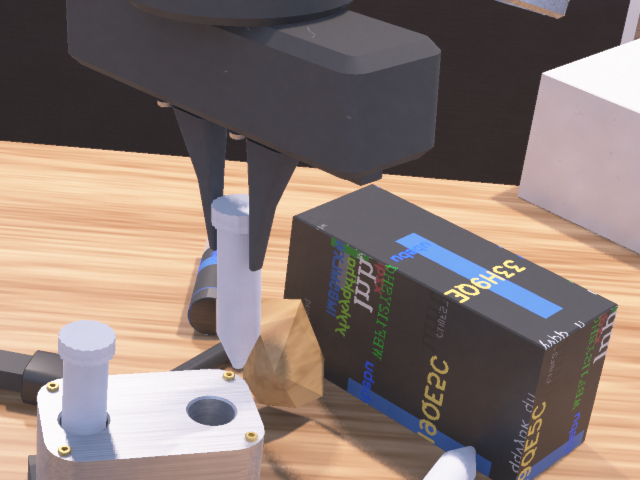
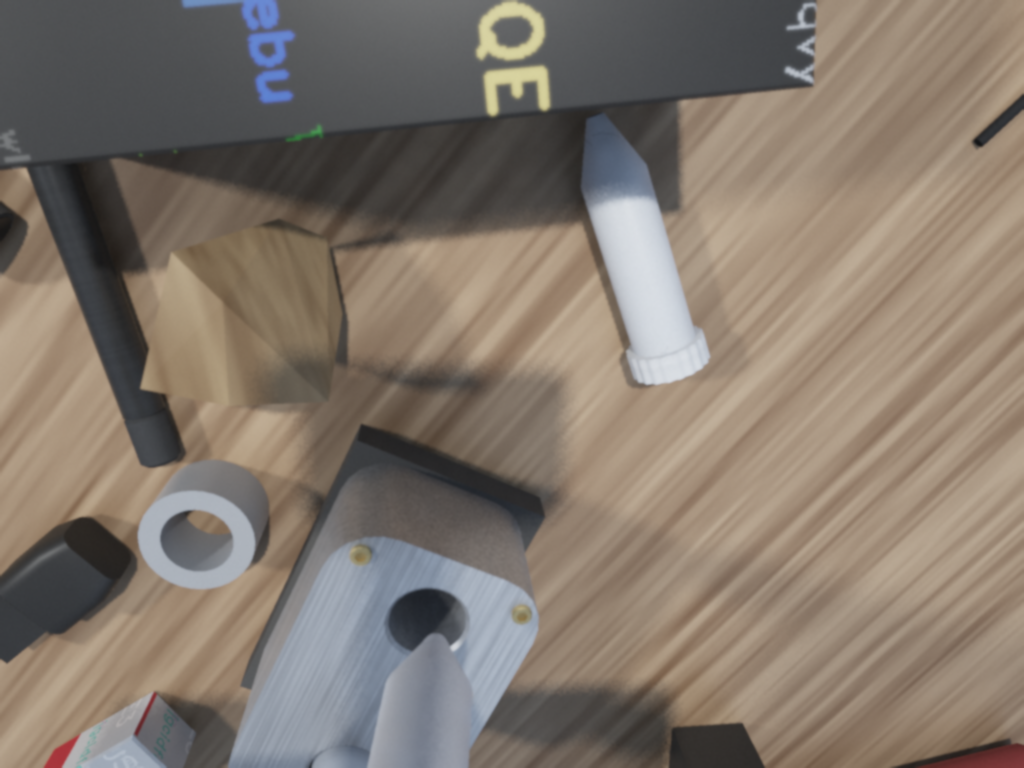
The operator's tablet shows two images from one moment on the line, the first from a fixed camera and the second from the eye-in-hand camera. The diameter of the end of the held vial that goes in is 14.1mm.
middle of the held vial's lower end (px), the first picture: (238, 366)
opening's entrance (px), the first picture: (211, 410)
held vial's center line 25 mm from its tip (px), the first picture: (239, 297)
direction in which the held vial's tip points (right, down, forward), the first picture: [-0.03, 0.90, 0.42]
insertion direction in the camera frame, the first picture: [-0.11, 0.87, 0.48]
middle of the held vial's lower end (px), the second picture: (436, 641)
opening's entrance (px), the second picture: (427, 624)
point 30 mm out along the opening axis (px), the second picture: (426, 741)
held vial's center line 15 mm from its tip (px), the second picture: (427, 705)
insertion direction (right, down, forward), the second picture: [-0.10, -0.33, 0.94]
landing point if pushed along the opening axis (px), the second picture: (435, 589)
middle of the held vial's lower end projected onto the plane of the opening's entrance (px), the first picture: (234, 405)
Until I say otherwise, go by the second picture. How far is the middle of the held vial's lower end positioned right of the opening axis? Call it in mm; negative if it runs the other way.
+2
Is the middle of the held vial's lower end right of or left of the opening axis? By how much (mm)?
2 mm right
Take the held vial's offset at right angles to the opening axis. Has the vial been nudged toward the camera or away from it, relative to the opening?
Toward it
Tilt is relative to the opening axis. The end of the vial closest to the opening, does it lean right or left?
It leans right.
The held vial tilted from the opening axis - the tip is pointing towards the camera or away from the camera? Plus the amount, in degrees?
1° towards
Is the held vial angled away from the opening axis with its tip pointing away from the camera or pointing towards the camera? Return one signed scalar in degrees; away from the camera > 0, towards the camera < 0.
-1
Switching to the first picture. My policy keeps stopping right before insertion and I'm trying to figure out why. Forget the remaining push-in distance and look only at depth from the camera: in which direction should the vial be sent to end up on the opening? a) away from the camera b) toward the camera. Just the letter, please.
b
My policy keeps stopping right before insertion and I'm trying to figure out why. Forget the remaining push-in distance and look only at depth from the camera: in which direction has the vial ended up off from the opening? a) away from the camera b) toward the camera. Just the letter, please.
a
